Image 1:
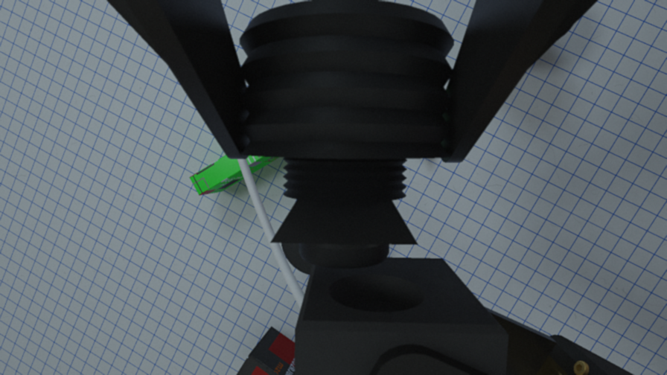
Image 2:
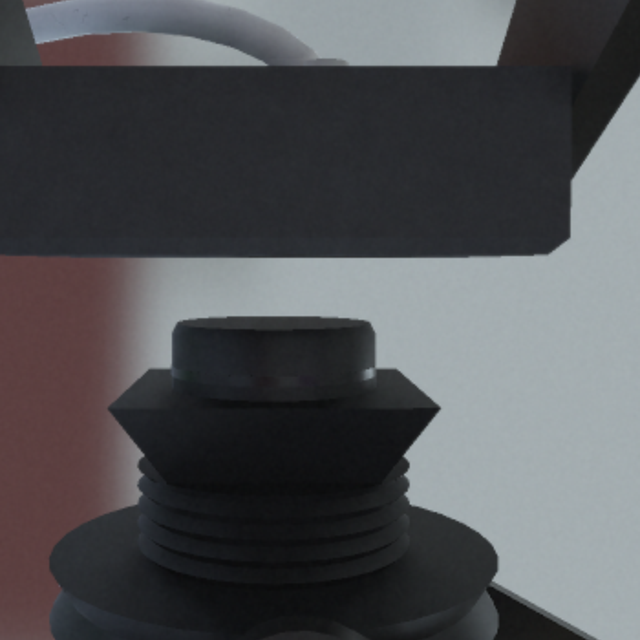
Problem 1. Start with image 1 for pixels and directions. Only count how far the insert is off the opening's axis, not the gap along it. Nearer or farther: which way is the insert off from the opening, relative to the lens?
Farther

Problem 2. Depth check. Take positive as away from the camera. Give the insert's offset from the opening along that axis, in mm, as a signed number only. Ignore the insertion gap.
+5.4

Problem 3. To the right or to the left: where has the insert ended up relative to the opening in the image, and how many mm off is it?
To the left, 9.1 mm

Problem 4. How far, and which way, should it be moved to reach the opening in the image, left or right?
9.1 mm right
